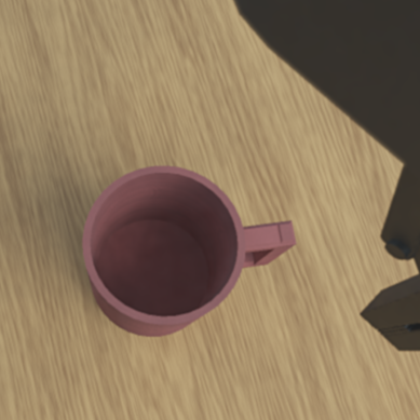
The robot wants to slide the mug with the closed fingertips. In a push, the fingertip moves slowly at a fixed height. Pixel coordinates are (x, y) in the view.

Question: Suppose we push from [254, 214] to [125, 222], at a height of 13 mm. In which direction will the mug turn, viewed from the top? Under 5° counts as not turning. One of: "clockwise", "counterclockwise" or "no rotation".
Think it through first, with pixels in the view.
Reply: In the view, it goes mostly left.
The center of mass is at [167, 262]. Projected to the push's height, it's at [163, 270].
The push's line passes above the center of mass.
Pushing left, above the center of mass, turns it counterclockwise.
Answer: counterclockwise
